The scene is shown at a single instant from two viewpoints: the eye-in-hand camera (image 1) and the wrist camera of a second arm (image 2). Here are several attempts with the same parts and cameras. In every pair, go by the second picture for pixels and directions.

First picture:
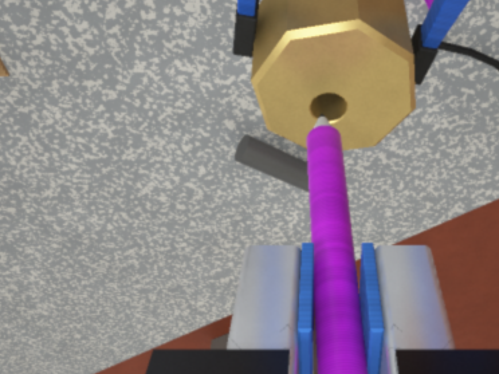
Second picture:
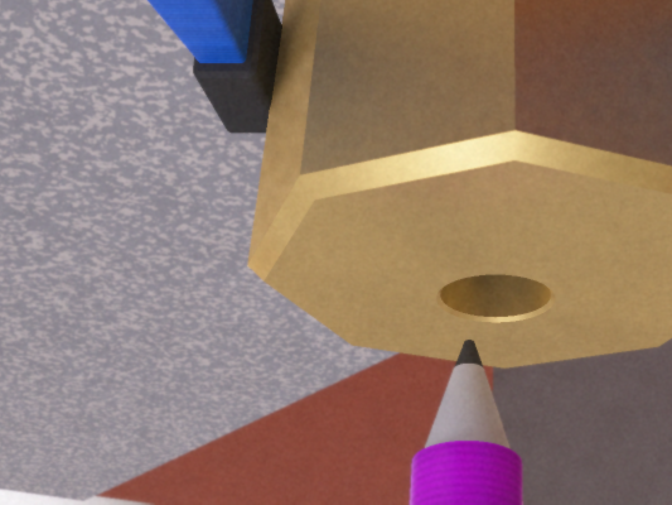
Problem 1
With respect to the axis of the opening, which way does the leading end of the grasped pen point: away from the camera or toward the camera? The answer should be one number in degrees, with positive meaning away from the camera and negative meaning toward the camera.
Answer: 7

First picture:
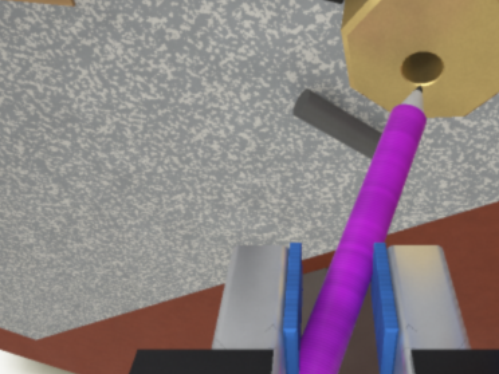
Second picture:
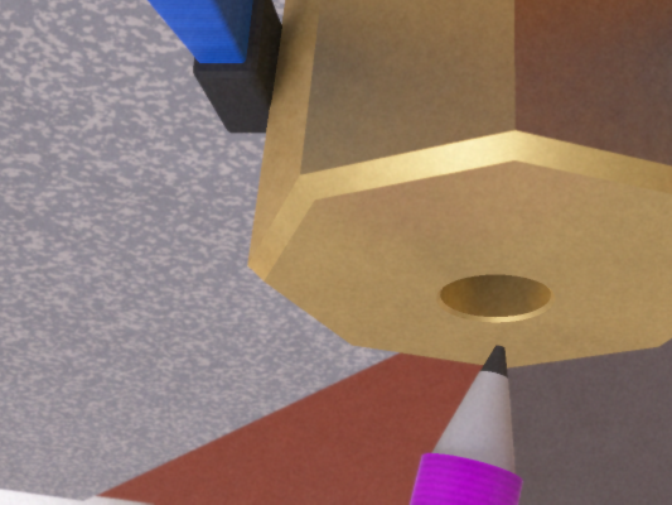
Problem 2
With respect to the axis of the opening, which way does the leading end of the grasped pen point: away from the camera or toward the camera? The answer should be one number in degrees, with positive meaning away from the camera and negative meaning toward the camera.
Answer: -5

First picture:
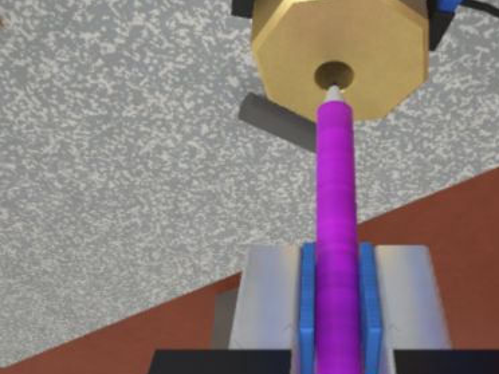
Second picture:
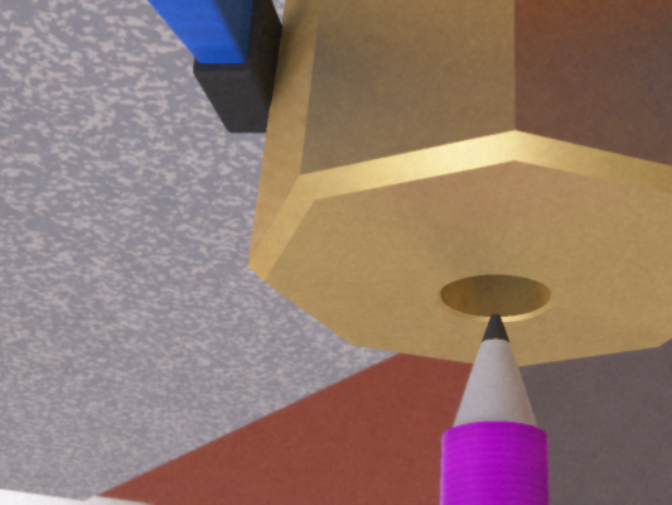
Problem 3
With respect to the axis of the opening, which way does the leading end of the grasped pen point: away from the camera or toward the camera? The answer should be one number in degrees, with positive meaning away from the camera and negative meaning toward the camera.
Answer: 0

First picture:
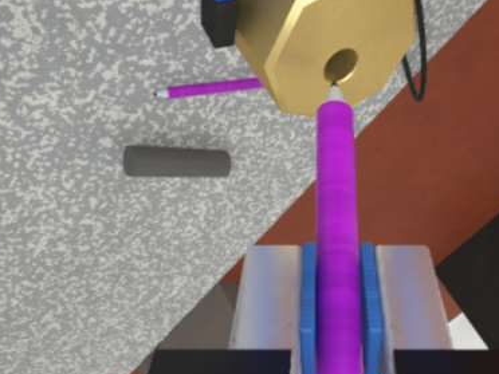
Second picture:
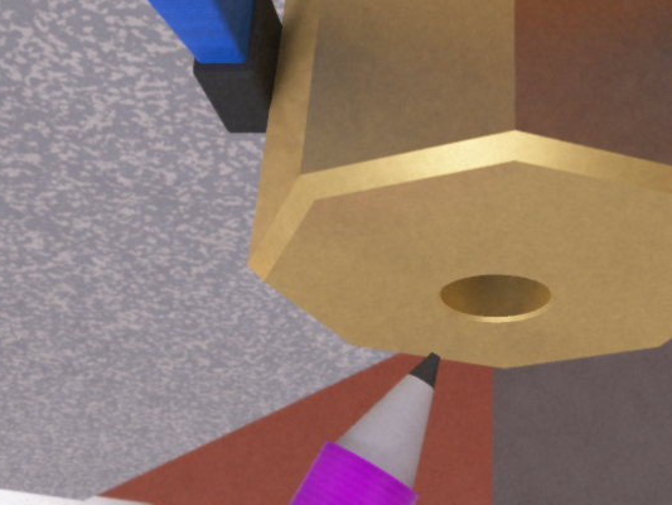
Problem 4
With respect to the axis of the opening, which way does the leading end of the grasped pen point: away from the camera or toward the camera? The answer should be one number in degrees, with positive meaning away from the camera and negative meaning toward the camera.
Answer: -7

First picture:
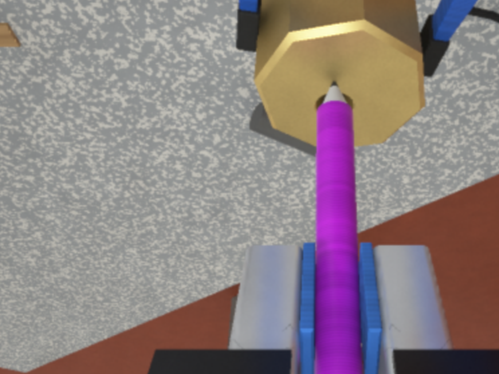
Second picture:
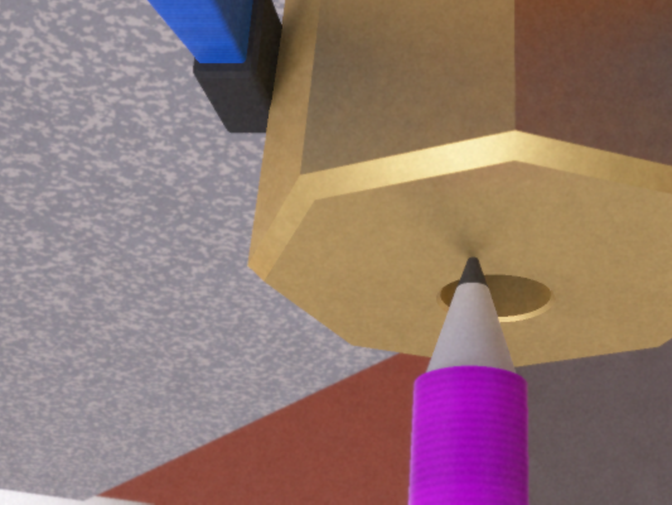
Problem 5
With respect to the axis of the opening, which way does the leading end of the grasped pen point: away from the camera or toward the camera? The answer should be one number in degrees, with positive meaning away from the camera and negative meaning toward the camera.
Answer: 0
